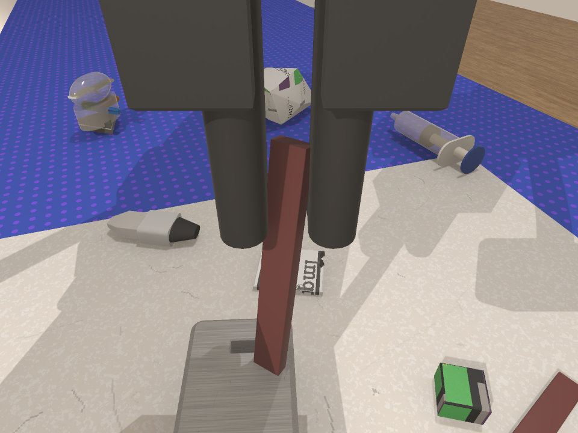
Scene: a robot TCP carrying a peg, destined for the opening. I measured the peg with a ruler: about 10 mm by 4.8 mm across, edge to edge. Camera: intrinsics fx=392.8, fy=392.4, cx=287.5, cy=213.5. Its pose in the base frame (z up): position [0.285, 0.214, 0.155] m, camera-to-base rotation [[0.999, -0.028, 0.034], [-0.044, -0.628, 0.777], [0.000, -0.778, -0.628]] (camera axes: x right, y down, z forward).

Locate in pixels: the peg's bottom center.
(269, 364)

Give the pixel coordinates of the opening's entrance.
(245, 345)

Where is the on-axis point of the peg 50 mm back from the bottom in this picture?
(282, 238)

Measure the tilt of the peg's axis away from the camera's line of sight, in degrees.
40 deg

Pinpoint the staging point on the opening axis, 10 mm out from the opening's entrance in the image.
(243, 329)

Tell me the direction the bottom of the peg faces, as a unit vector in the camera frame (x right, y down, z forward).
[-0.10, 0.87, 0.48]

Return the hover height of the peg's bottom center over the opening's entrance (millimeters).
3.4 mm

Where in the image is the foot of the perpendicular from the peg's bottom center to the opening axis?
(244, 340)

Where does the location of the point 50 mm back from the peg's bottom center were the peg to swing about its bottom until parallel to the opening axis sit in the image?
(263, 259)

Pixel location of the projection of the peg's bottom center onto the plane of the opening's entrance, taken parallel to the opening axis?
(269, 369)

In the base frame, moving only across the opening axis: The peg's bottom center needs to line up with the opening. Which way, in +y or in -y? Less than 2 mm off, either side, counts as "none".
+y

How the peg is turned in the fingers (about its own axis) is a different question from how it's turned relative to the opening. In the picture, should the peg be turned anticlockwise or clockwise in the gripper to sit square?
anticlockwise

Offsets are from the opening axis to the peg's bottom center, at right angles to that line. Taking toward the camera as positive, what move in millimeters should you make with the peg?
-10.3 mm

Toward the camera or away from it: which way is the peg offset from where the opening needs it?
Toward

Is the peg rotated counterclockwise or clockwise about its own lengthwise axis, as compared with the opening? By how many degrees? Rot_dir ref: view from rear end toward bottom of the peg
Clockwise, 34 deg

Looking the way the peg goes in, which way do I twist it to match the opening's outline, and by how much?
Counterclockwise, 34°

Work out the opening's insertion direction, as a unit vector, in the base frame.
[0.00, 0.00, -1.00]

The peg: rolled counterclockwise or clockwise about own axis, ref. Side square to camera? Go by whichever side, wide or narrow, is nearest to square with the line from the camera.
Clockwise

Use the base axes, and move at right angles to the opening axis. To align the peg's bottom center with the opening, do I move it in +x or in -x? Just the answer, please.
-x

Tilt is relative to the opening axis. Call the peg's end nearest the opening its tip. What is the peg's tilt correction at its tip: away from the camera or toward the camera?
The tip needs 9° away from the camera.

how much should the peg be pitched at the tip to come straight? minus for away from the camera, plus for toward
-9°

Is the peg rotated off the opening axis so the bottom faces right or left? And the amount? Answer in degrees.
Left, 7 deg
